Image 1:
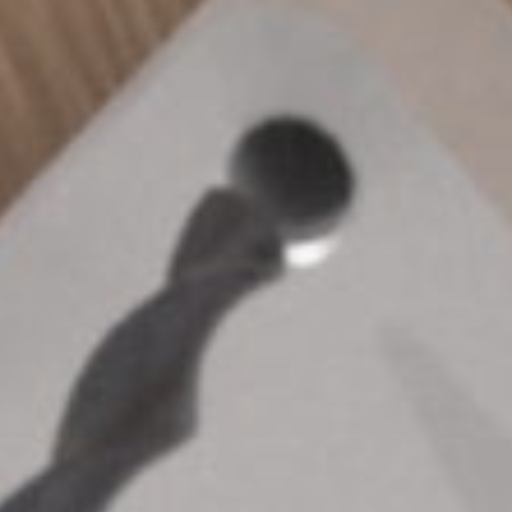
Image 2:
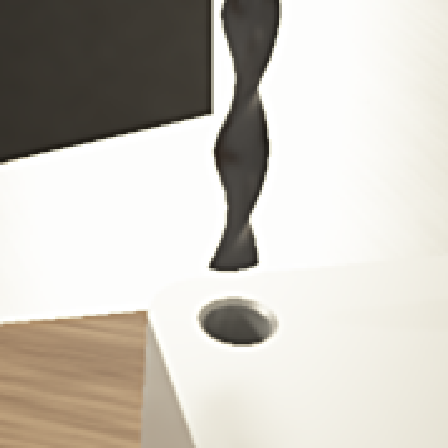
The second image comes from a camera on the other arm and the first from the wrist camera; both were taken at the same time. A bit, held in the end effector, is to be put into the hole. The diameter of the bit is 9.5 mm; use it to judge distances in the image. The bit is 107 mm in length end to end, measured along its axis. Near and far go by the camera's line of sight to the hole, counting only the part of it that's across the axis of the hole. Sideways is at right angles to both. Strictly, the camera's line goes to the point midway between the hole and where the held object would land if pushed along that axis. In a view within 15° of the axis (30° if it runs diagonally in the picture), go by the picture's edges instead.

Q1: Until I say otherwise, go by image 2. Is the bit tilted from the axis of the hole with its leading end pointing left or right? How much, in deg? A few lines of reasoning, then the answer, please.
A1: Leading end at (233, 265)
30 mm back along its center line: (244, 105)
If it were straight, that would be at (249, 104)
The difference has a component of 4.3 px left
At about 6.47 px/mm, that's 4.3 / 6.47 = 0.7 mm
Its rear end leans asin(0.7 / 30) = 1° that way, so its leading end points right
Final answer: 1 deg right
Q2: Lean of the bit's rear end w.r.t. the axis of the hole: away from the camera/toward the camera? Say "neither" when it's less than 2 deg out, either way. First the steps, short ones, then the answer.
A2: If it were straight, the bit would be seen about 56° from end-on
It's seen about 55° from end-on
Its rear end leans 56 - 55 = 1° toward the camera, so its leading end points away from the camera
Final answer: neither
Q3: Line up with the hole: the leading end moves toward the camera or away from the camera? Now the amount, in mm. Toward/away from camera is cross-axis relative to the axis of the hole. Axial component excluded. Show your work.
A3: Image 2: leading end at (233, 265), hole at (237, 320)
Image 1: leading end at (247, 231), hole at (286, 190)
Let g be the gap along the axis, d the offset away from image 2's camera, and s the offset to the right in image 2
s ≈ -1.6 mm
In image 2 it looks 8.9 mm out along the axis: 0.8 g + 0.6 d = 8.9
In image 1 it looks 4.3 mm out along the axis: 0.48 g - 0.69 d + 0.53 s = 4.3
Solving: g = 11.0 mm, d = 0.2 mm
Final answer: 0.2 mm toward
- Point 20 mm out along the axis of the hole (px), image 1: (223, 304)
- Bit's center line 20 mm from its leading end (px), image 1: (169, 355)
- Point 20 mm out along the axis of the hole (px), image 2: (247, 220)
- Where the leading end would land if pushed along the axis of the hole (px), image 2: (228, 319)
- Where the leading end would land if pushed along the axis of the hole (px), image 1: (280, 173)
